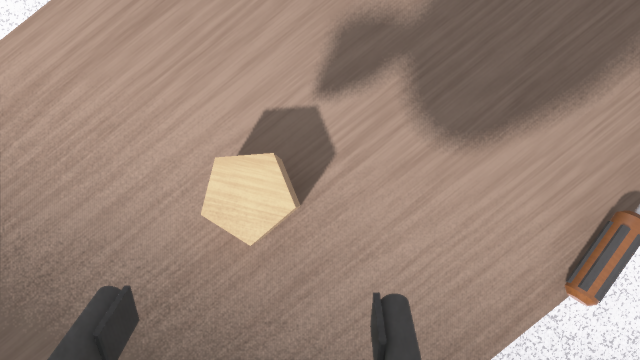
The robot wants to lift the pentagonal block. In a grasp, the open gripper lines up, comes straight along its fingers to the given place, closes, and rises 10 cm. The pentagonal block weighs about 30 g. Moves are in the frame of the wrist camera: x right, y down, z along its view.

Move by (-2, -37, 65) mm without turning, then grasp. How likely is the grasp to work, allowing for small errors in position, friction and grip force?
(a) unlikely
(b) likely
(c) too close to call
a

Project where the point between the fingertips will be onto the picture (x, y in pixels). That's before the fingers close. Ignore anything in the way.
(271, 184)

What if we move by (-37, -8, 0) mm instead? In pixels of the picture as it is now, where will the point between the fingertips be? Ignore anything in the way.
(133, 280)

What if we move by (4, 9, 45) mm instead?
(280, 293)

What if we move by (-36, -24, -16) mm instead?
(107, 236)

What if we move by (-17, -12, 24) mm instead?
(215, 252)

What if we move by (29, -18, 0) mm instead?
(345, 245)

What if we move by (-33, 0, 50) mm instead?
(194, 270)

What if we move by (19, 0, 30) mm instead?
(314, 281)
